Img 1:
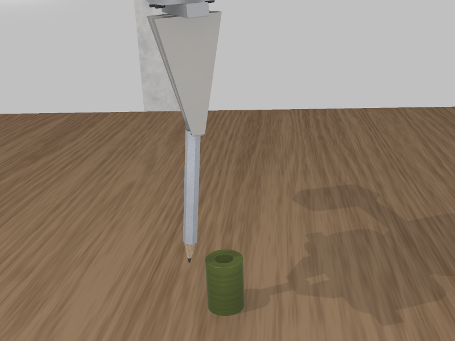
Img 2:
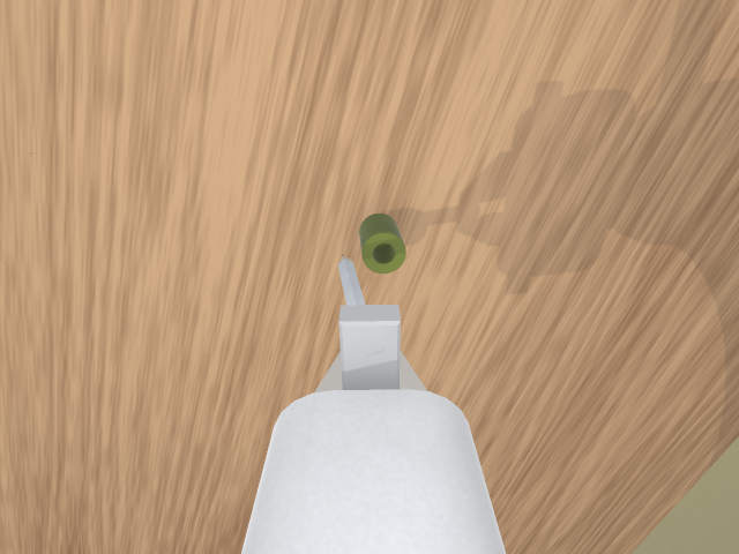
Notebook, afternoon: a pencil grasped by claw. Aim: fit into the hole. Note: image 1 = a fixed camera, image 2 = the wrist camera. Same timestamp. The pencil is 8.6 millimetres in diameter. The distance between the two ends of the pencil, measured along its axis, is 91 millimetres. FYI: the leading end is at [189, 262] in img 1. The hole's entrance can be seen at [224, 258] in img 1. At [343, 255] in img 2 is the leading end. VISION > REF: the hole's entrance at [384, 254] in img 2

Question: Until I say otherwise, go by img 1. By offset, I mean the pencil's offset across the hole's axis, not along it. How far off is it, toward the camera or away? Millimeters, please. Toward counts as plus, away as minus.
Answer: +3 mm
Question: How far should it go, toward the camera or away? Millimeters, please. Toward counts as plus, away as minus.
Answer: -3 mm
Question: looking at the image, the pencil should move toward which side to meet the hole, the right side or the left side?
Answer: the right side
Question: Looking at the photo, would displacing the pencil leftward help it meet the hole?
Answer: No
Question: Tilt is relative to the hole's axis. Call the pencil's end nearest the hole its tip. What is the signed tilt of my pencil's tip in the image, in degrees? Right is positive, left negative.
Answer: -5°
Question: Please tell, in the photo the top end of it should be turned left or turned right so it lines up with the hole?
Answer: left
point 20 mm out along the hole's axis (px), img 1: [222, 228]
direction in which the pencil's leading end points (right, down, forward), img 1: [-0.05, 0.95, 0.30]
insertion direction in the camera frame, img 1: [0.04, 0.95, 0.32]
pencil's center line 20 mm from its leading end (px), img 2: [347, 271]
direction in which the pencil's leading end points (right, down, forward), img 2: [-0.15, -0.43, 0.89]
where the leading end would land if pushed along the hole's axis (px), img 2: [343, 255]
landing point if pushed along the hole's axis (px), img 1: [189, 262]
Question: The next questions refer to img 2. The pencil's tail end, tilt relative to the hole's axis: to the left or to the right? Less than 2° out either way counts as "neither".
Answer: right
